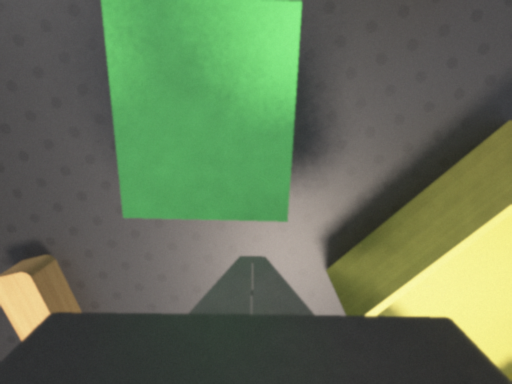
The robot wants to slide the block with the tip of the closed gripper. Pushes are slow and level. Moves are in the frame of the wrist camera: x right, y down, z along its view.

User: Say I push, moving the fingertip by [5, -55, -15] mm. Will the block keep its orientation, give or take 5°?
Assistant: No

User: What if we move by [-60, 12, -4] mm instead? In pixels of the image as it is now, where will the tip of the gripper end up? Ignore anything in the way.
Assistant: [131, 290]
